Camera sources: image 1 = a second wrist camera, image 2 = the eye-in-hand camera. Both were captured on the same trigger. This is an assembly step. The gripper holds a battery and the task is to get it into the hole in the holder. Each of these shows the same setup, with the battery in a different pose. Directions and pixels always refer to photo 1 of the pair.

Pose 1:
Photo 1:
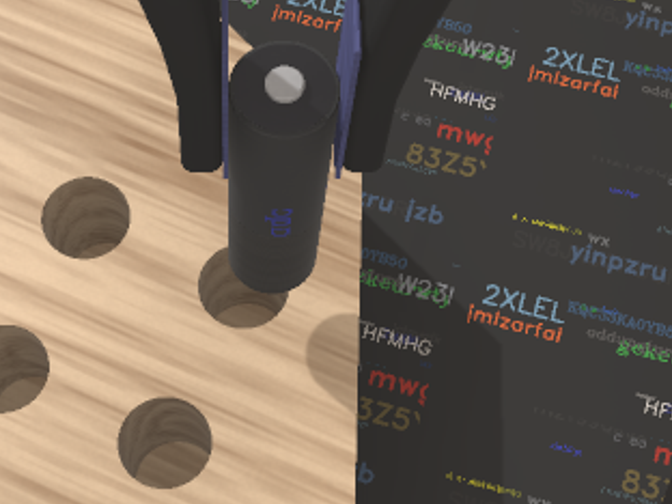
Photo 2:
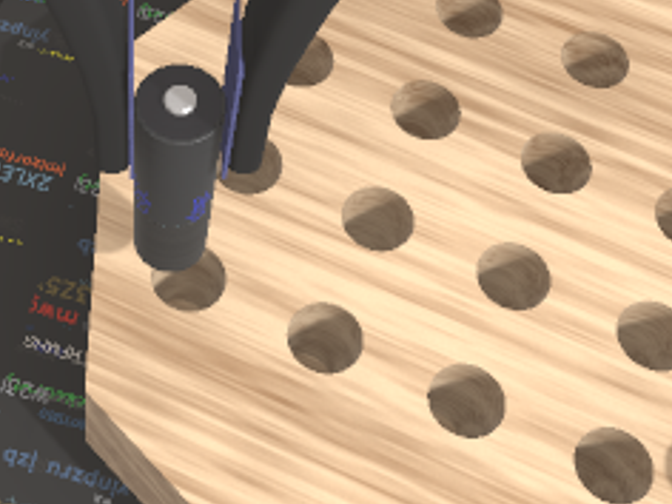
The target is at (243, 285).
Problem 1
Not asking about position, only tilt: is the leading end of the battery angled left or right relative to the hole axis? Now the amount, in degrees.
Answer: Left, 2 deg

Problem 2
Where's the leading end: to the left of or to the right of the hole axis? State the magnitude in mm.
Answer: Right, 4.9 mm

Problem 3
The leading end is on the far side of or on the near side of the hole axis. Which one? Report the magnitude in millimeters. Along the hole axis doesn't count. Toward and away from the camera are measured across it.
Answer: Near side, 0.8 mm

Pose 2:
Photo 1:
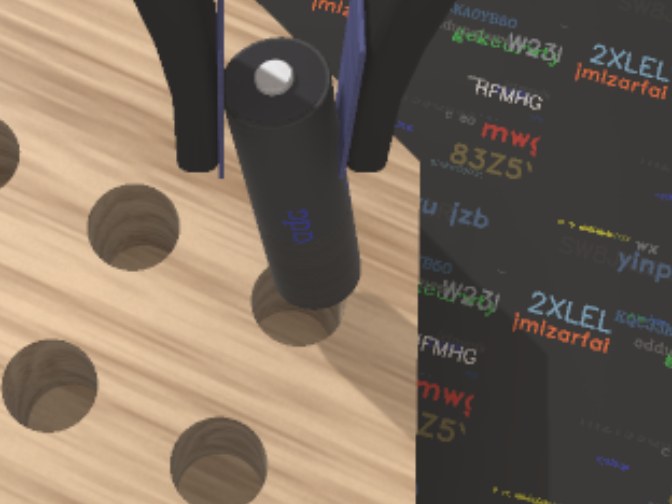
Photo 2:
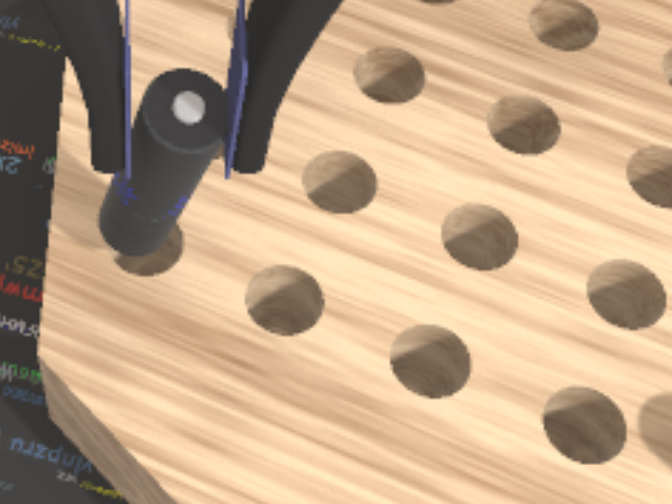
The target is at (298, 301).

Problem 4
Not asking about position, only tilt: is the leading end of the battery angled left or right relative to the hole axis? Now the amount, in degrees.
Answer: Right, 11 deg

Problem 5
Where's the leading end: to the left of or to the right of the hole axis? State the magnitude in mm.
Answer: Right, 2.1 mm

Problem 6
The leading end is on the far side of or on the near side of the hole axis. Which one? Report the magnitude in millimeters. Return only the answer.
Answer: Far side, 2.0 mm

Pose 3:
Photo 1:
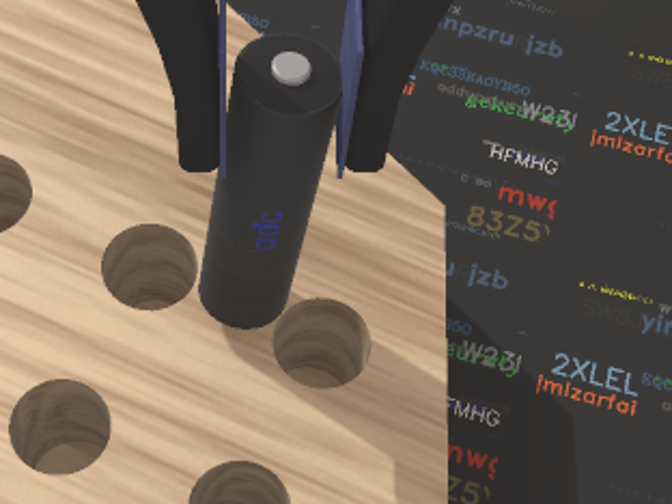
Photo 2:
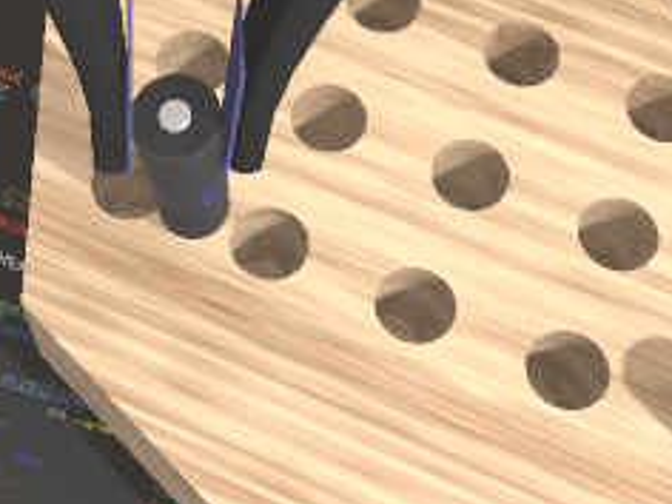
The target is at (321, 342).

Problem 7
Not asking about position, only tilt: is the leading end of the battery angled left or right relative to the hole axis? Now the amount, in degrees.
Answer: Left, 4 deg

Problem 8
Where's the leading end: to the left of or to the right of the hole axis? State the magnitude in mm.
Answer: Left, 13.6 mm

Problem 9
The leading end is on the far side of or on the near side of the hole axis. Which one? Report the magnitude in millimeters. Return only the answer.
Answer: Far side, 4.7 mm

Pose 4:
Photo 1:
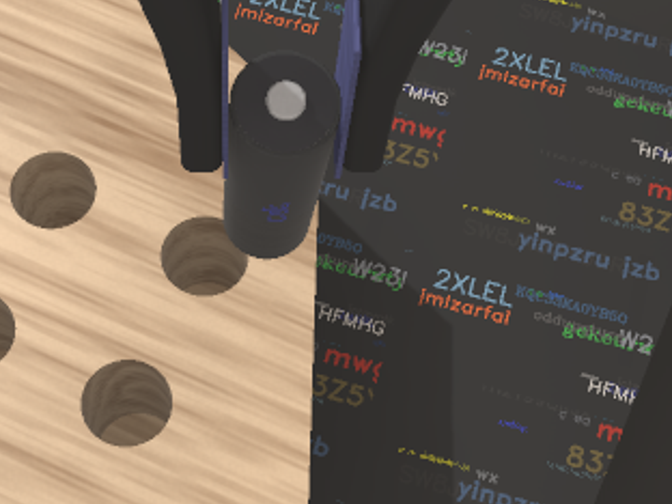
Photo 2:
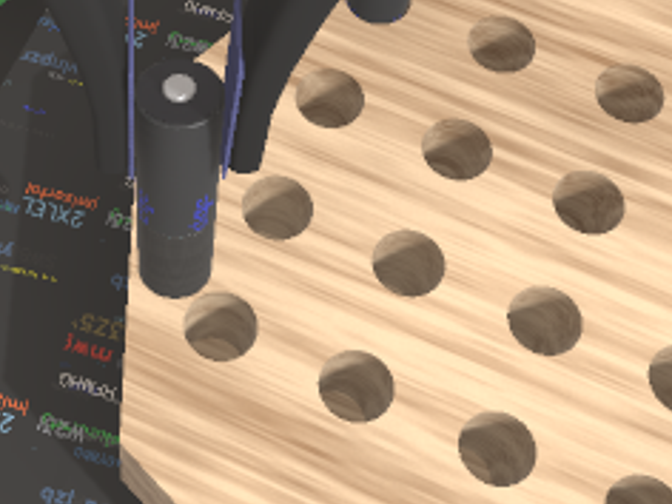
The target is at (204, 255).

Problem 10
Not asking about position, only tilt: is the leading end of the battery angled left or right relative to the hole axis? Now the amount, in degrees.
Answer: Left, 1 deg

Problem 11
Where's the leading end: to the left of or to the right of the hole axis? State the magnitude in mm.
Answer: Right, 10.5 mm

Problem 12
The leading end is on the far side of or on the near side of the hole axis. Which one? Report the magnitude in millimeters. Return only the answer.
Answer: Near side, 3.5 mm
